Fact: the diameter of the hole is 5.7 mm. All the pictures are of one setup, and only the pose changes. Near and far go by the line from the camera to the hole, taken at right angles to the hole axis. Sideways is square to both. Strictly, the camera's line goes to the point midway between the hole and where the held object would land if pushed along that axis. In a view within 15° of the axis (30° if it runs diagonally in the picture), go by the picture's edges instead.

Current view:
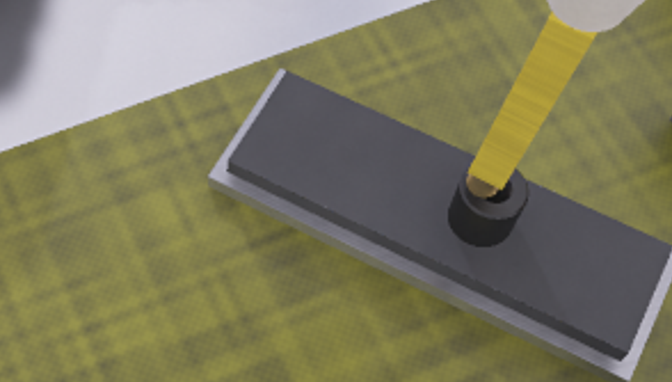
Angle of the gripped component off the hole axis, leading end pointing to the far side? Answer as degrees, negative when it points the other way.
2
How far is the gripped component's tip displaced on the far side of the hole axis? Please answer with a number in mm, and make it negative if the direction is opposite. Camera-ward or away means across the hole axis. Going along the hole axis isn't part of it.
-1.1
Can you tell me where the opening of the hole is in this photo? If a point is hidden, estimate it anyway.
[494, 187]
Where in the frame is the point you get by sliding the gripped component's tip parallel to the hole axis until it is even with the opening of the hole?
[480, 188]

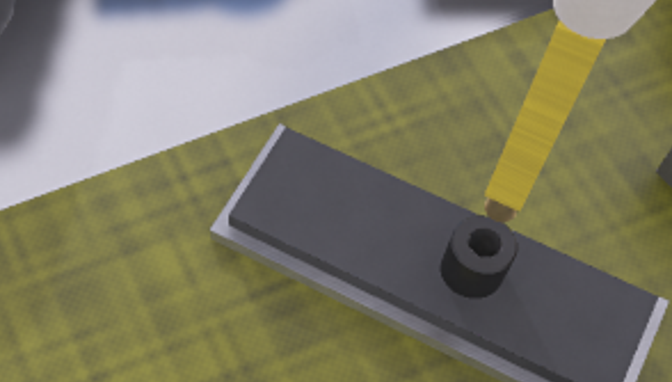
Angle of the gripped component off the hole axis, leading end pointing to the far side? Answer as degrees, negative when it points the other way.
0
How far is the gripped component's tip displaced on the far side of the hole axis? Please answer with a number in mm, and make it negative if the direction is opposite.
0.0
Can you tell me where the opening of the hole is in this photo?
[484, 242]
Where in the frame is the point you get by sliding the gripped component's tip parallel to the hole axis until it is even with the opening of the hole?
[484, 242]

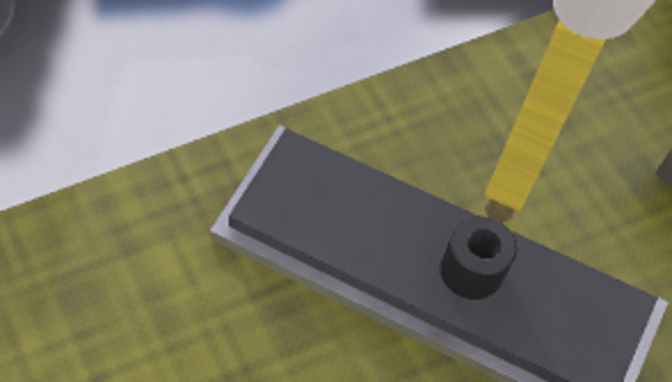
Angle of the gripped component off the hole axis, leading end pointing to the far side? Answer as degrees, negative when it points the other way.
0
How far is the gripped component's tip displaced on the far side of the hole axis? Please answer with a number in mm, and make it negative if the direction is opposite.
0.0
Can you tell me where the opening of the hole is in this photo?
[484, 243]
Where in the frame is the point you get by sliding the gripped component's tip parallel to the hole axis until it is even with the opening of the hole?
[484, 243]

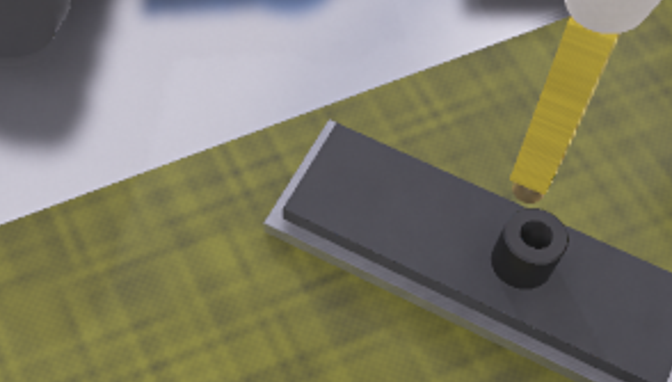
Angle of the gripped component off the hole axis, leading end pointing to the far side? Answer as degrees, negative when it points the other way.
5
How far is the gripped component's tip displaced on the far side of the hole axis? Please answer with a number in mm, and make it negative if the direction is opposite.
-2.9
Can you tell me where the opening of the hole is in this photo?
[536, 234]
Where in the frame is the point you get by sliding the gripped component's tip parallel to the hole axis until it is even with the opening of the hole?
[505, 235]

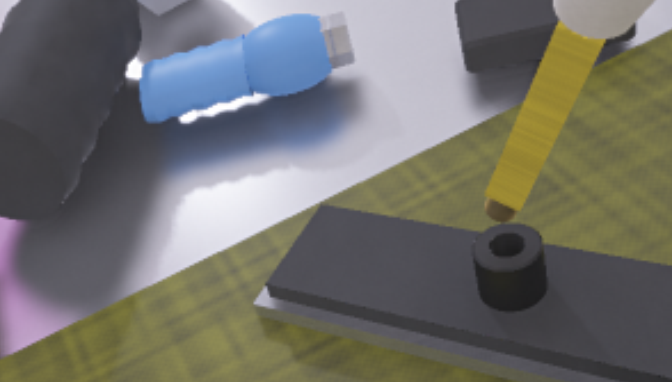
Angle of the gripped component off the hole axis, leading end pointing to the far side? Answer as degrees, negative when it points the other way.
18
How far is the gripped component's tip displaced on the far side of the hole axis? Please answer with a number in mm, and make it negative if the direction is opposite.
2.4
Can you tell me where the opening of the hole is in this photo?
[506, 244]
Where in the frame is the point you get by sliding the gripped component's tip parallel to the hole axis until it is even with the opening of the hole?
[504, 234]
